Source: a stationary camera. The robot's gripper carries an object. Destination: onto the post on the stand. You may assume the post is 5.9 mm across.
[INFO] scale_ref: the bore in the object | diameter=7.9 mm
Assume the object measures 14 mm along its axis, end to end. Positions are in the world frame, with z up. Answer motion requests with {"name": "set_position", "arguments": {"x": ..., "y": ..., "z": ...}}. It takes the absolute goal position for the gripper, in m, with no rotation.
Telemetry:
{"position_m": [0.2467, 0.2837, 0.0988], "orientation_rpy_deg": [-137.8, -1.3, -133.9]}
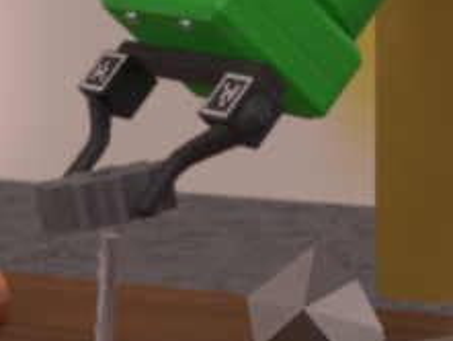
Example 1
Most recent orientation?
[-137.8, -1.3, -133.9]

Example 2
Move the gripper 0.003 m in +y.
{"name": "set_position", "arguments": {"x": 0.2467, "y": 0.2867, "z": 0.0988}}
